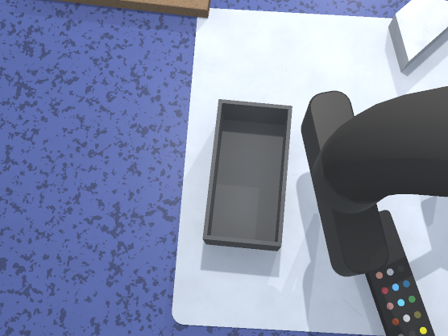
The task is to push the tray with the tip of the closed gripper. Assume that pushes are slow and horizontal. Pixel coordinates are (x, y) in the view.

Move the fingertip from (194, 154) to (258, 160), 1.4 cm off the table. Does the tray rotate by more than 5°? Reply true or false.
true
